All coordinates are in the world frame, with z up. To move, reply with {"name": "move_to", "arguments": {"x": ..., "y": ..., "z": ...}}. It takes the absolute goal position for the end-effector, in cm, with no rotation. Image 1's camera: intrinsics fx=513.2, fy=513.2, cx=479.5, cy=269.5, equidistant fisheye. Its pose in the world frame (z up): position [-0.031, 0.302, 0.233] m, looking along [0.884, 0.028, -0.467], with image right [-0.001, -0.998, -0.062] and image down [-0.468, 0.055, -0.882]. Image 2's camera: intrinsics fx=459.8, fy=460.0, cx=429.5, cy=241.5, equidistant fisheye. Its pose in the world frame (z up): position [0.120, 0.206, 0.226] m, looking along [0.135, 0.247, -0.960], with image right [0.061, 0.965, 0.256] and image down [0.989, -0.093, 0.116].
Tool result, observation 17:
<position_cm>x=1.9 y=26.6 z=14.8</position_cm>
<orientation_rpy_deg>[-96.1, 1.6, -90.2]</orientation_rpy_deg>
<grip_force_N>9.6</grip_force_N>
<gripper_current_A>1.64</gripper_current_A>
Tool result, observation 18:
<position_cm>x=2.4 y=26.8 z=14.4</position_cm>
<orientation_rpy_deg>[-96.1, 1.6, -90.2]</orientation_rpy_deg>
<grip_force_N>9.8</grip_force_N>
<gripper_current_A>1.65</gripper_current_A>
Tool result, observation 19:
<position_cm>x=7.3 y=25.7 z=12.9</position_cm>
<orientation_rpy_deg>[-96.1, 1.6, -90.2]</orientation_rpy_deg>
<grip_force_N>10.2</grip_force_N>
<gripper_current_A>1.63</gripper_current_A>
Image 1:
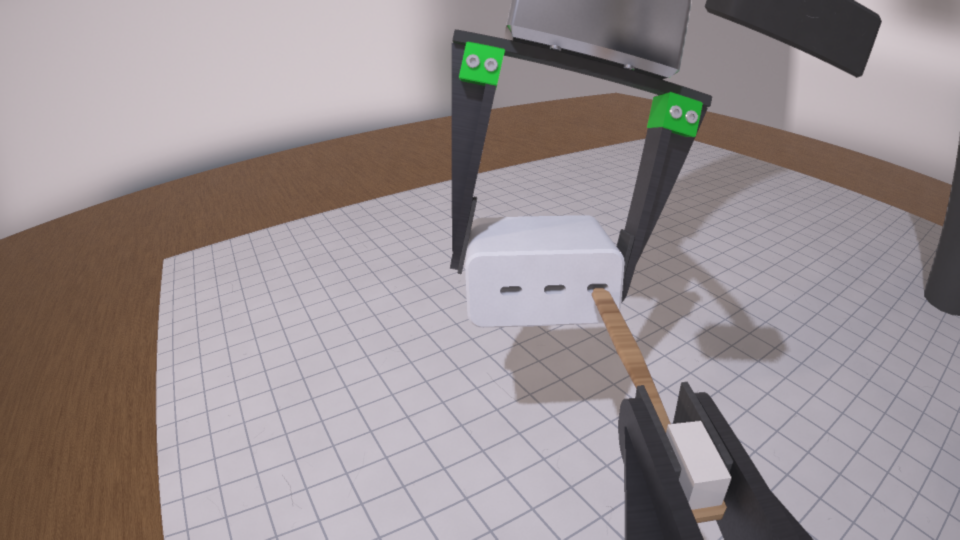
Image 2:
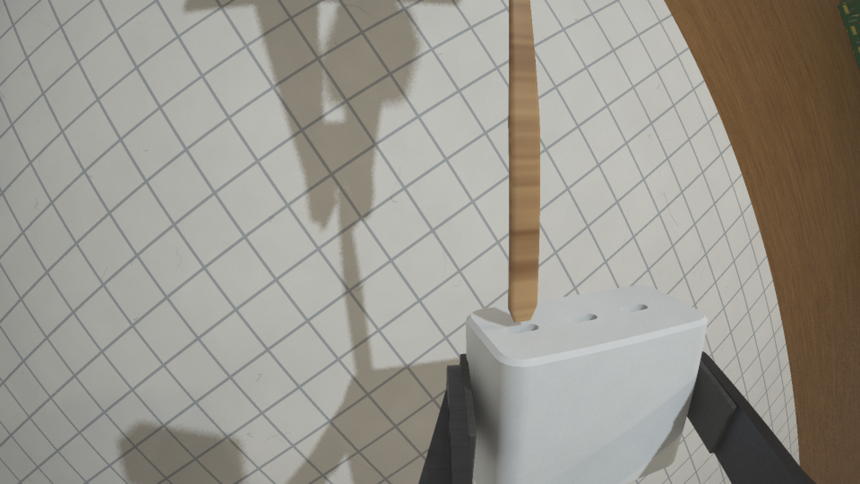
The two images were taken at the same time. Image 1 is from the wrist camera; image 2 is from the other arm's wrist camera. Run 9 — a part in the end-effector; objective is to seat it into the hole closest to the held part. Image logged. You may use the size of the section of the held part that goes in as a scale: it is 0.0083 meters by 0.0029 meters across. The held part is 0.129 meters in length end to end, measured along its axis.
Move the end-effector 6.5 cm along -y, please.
{"name": "move_to", "arguments": {"x": 7.3, "y": 19.2, "z": 12.9}}

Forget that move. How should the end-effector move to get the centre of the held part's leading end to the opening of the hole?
{"name": "move_to", "arguments": {"x": 7.5, "y": 25.7, "z": 12.9}}

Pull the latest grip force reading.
10.2 N

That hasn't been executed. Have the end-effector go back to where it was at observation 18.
{"name": "move_to", "arguments": {"x": 2.4, "y": 26.8, "z": 14.4}}
